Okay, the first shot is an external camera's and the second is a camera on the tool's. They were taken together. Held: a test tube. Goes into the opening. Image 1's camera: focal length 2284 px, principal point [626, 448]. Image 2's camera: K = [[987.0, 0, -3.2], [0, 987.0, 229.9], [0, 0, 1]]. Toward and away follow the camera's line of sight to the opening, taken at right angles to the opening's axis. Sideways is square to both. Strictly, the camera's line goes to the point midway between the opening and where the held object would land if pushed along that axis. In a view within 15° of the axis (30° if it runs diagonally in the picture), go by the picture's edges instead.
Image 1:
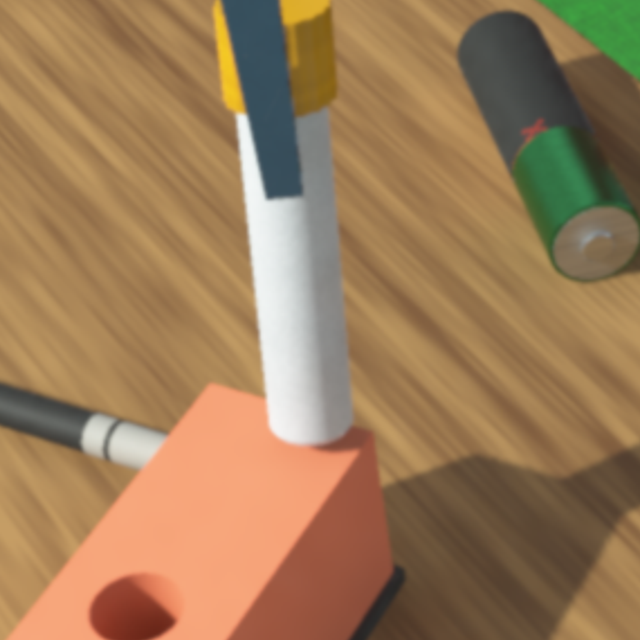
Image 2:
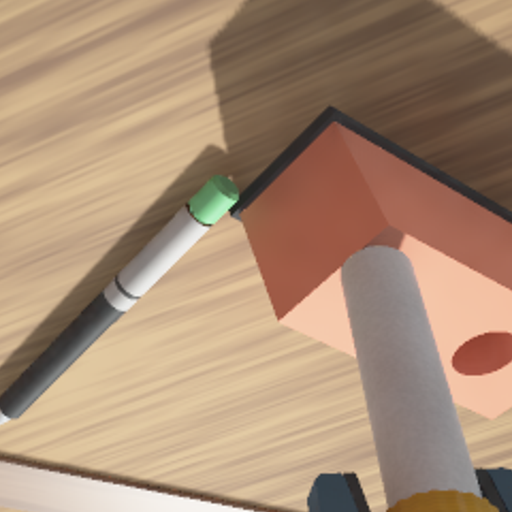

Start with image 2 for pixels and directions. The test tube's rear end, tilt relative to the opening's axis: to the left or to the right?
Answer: Left
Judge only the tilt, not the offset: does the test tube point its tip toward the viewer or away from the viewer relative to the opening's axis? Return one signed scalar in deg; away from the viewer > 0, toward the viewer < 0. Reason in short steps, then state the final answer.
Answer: Tip at [375, 269]
50 mm back along its center line: [432, 497]
If it were straight, that would be at [492, 510]
The difference has a component of 26.4 px toward the viewer
At about 3.68 px/mm, that's 26.4 / 3.68 = 7.2 mm
Its rear end leans asin(7.2 / 50) = 8° that way, so its tip points away from the viewer
So: 8
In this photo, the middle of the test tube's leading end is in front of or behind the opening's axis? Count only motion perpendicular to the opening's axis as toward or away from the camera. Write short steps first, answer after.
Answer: Image 2: tip at [375, 269], opening at [485, 354]
Image 1: tip at [312, 425], opening at [136, 608]
Let g be the gap along the axis, d the offset away from image 2's camera, and s the offset to the right in image 2
s ≈ -10.6 mm
In image 2 it looks -20.9 mm out along the axis: 0.82 g + 0.57 d + 0.02 s = -20.9
In image 1 it looks 32.1 mm across the axis (right is positive): -0.92 d + 0.39 s = 32.1
Solving: g = 2.1 mm, d = -39.4 mm
So: In front
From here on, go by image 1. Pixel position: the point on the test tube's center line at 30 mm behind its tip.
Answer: [295, 251]
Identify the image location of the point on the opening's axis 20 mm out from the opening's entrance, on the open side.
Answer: [110, 511]
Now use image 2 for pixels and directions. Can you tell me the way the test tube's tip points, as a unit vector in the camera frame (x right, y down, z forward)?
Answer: [0.13, -0.62, 0.78]
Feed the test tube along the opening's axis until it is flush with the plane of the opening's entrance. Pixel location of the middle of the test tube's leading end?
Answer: [371, 261]
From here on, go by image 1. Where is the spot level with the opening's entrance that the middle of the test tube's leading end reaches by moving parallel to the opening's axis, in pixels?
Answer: [313, 435]
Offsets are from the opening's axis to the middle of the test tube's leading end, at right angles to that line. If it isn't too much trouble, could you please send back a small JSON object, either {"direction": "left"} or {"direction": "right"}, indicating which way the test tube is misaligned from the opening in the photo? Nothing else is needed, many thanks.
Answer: {"direction": "right"}
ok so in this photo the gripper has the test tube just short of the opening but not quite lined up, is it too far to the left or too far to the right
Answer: too far to the right
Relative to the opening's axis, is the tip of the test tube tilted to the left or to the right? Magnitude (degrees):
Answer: Left, 4 deg
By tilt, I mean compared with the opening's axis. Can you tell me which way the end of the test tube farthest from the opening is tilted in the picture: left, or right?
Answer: Right
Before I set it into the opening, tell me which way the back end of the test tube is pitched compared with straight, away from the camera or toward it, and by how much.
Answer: Away from the camera by 10°
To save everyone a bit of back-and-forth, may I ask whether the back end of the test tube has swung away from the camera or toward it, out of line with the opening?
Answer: Away
